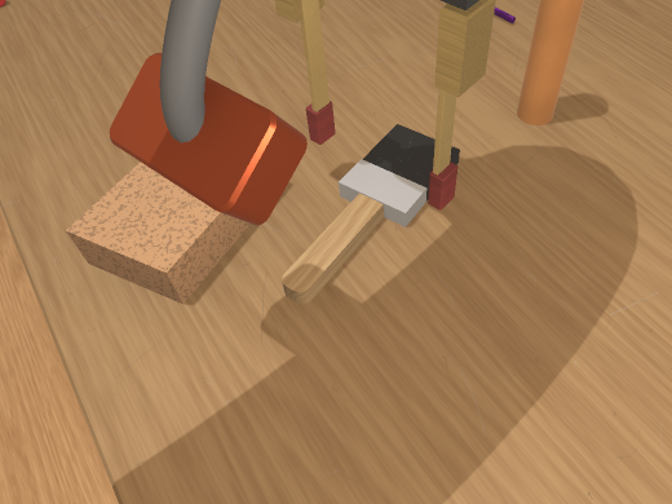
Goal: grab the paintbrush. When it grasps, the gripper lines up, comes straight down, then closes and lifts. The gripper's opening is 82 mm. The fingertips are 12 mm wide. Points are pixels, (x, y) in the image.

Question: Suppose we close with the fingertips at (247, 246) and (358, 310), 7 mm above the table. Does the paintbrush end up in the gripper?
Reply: Yes.
